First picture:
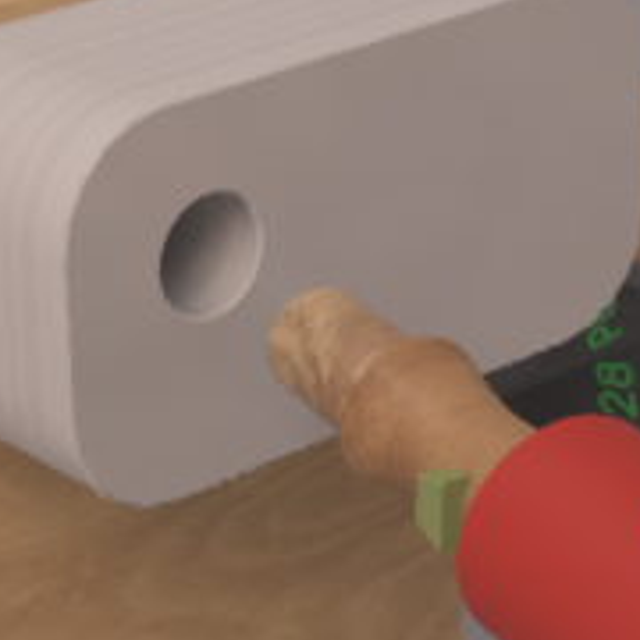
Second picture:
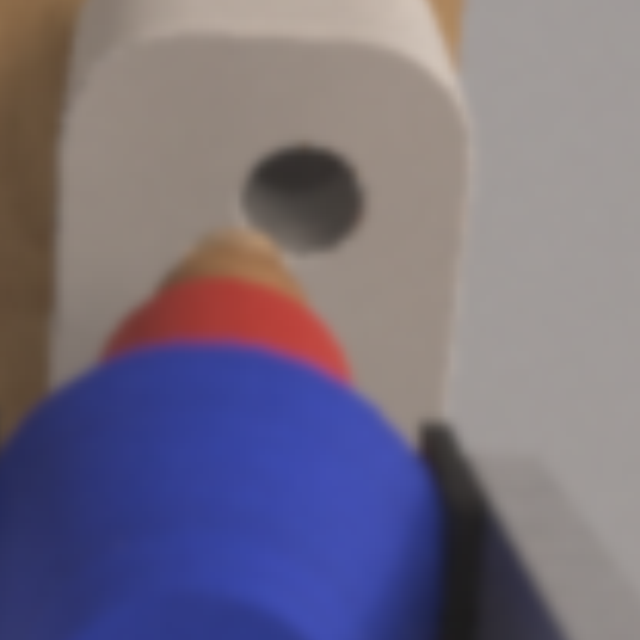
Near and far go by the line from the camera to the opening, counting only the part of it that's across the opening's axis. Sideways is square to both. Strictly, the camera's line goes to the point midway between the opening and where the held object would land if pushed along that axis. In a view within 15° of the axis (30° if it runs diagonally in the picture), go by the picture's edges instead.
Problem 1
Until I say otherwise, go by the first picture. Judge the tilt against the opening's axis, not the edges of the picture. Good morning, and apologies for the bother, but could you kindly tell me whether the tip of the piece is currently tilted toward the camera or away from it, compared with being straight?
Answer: Away
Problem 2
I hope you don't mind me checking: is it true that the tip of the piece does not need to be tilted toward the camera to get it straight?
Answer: No
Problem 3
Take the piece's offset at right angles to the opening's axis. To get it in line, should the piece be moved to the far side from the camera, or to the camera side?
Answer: To the camera side, 7 mm.
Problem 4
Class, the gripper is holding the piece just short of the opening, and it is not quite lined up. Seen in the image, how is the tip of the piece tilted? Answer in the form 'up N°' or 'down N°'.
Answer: up 8.9°
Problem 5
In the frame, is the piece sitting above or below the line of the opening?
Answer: Below
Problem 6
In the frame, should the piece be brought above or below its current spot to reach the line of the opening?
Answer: Above
